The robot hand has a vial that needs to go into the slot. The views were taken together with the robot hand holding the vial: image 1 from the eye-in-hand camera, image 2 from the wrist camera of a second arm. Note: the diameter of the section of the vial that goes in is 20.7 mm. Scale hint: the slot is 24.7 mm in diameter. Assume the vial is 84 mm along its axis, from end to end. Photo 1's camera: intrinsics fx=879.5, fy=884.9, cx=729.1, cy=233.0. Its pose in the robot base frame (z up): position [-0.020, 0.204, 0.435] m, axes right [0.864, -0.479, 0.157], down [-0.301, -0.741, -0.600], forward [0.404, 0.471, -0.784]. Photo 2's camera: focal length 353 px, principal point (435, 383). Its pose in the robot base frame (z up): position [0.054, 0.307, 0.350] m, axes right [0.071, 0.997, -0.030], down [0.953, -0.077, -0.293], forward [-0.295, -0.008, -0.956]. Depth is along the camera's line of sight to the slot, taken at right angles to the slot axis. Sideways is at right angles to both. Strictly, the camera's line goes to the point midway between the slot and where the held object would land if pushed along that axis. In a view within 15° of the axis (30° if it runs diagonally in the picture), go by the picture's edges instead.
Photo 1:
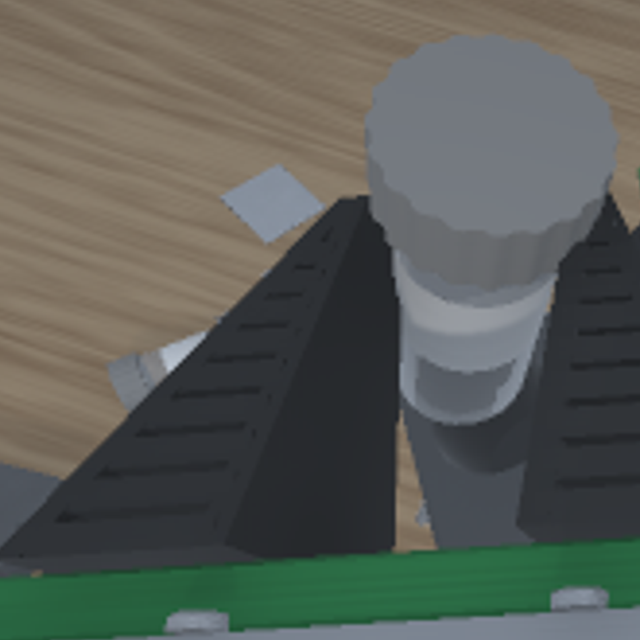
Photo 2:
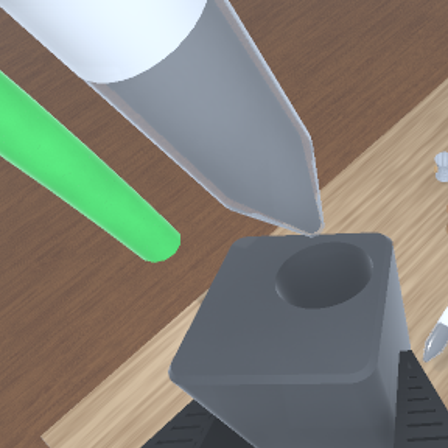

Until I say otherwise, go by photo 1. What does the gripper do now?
Swing the vial's back end 22° left, pivoting on its tip. Shift the vial 3.7 mm right and 1.7 mm up in the image. Then slide it straight in.
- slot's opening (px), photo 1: (494, 410)
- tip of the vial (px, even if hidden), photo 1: (456, 401)
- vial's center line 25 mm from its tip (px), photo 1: (464, 348)
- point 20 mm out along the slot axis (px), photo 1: (459, 372)
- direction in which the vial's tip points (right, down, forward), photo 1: [-0.30, 0.49, 0.82]
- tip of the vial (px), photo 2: (314, 227)
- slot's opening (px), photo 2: (324, 272)
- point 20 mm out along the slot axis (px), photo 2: (293, 194)
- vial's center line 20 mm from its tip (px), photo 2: (256, 157)
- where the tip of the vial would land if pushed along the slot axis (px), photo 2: (327, 262)
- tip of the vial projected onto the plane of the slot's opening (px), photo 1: (474, 419)

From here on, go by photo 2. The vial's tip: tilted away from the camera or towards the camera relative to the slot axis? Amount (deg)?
16° away

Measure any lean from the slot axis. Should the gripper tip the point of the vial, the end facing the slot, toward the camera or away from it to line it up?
Toward the camera
